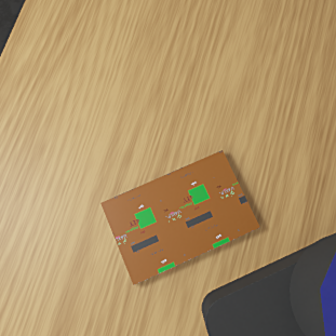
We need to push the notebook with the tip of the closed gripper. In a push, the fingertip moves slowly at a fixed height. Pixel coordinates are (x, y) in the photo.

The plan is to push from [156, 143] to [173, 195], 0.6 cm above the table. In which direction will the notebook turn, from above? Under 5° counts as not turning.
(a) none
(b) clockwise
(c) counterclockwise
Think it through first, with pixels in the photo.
In the photo, it goes mostly down.
The center of mass is at [179, 215].
The push's line passes through the center of mass.
Pushing down, through the center of mass, slides it with almost no turn.
Answer: a
